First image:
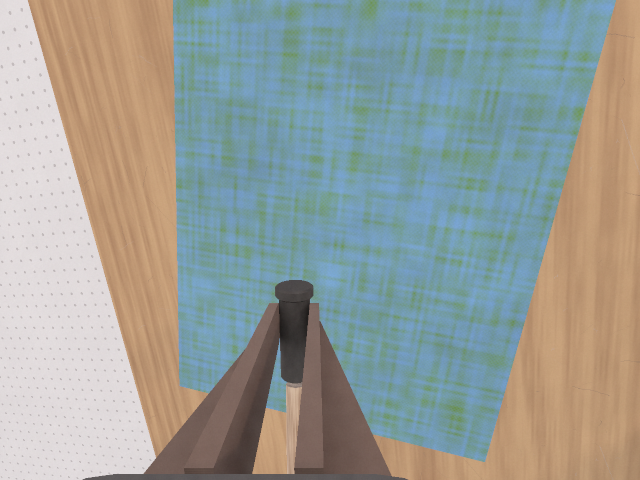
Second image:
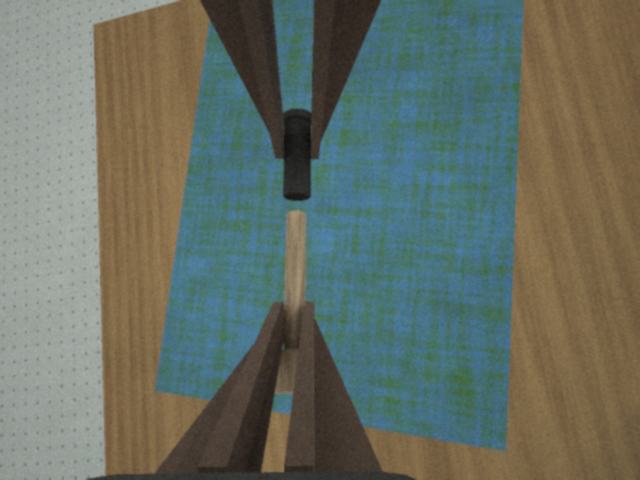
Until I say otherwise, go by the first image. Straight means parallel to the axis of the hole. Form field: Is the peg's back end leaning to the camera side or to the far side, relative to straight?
The back end leans 12° to the camera side.
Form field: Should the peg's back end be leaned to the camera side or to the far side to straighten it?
The back end should be leaned 12° to the far side.
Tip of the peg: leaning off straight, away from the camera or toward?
Away
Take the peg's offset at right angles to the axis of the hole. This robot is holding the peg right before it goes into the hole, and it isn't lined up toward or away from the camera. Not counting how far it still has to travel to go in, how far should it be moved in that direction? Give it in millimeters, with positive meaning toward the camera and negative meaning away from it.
+5.0 mm
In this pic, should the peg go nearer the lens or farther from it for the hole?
Nearer
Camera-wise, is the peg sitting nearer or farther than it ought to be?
farther
